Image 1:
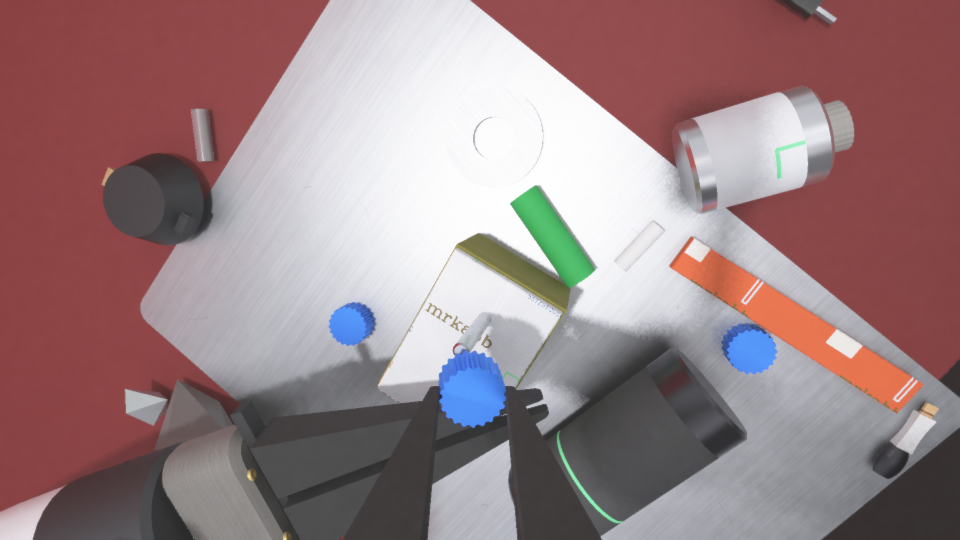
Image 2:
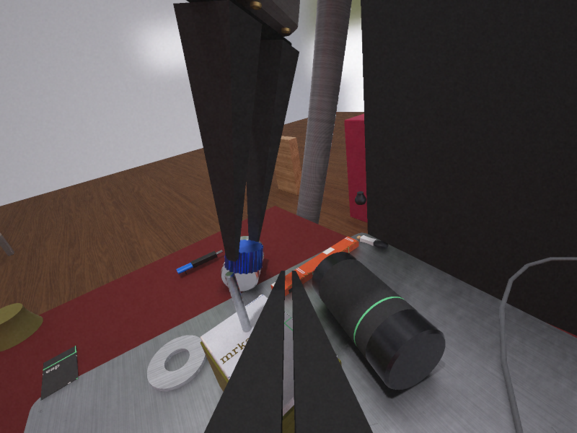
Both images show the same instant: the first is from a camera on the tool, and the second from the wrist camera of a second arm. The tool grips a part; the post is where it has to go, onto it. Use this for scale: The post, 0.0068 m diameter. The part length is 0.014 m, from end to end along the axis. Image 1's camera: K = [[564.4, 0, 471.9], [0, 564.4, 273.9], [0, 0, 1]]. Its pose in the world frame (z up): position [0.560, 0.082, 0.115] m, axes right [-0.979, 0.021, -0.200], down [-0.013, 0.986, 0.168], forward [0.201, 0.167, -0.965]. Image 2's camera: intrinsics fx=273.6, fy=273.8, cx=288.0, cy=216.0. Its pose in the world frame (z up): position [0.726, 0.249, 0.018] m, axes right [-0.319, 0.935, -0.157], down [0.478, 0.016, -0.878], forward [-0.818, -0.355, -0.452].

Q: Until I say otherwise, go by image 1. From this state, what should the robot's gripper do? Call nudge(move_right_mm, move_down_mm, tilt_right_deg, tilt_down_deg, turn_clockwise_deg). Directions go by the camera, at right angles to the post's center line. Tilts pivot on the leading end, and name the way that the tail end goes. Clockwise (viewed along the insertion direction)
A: nudge(-4.6, -9.6, -17, -7, 0)
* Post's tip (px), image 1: (460, 351)
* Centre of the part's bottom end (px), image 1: (469, 379)
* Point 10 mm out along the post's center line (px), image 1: (454, 359)
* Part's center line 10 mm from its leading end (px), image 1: (472, 392)
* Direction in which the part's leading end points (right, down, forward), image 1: [-0.09, -0.30, 0.95]
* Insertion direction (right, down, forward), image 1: [0.20, -0.17, 0.97]
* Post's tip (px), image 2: (229, 273)
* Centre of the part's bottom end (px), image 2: (243, 265)
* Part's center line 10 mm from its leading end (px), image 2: (244, 251)
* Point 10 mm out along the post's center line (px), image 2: (225, 261)
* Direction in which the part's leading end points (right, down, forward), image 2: [-0.07, 0.97, 0.24]
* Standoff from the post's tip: 4.0 mm
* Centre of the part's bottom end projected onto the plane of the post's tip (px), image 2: (245, 270)
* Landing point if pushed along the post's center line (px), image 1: (472, 375)
